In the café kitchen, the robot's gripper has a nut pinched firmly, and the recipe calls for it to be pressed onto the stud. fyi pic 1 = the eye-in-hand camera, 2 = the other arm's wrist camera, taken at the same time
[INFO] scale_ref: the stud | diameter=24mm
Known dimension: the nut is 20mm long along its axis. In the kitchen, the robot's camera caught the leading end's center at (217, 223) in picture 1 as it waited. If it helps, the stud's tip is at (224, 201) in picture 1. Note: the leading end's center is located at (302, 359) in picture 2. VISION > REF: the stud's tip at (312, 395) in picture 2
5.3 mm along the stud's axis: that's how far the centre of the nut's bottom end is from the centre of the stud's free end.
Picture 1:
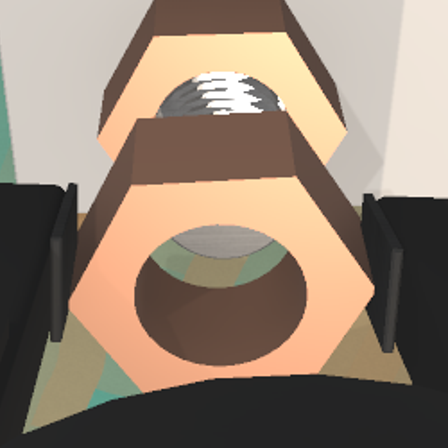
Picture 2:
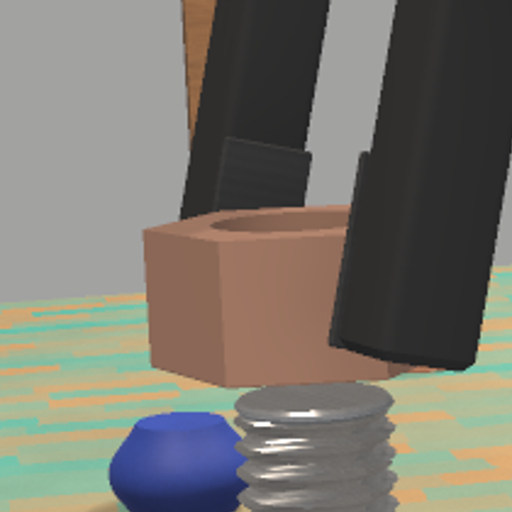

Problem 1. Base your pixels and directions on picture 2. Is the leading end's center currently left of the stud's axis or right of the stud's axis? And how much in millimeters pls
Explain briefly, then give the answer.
Leading end at (302, 359), stud at (312, 395)
Gap along the axis ≈ 5.3 mm
Pushed straight on, it lands at (304, 395)
Its miss has a component of 8.7 px left
Scale that way ≈ 6.85 px/mm
Offset = 8.7 / 6.85 = 1.3 mm
Final answer: Left, 1.3 mm
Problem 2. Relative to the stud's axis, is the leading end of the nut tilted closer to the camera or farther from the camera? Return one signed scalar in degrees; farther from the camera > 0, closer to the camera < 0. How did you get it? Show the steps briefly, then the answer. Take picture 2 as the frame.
If it were straight, the nut would be seen about 80° from end-on
It's seen about 80° from end-on
Its back end leans 80 - 80 = 0°
Final answer: 0
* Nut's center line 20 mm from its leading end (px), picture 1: (220, 296)
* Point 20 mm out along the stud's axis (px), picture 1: (228, 271)
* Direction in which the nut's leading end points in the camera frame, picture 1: [0.01, -0.53, 0.85]
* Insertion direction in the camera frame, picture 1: [0.01, -0.53, 0.85]
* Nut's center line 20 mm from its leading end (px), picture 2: (295, 224)
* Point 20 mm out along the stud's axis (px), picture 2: (306, 260)
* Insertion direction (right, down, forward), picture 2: [0.06, 0.99, 0.11]
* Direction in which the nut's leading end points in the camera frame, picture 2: [0.06, 0.99, 0.11]
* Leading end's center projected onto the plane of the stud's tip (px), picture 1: (217, 205)
